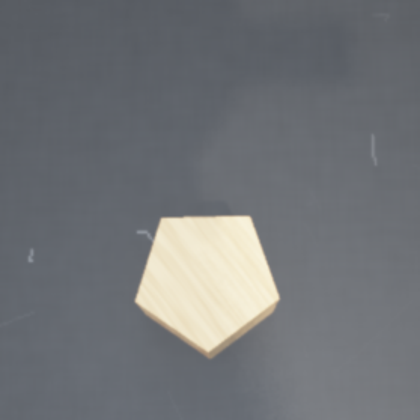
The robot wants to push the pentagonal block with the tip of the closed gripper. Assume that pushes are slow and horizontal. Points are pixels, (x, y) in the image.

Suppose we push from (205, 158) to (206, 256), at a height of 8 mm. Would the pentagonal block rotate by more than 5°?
No
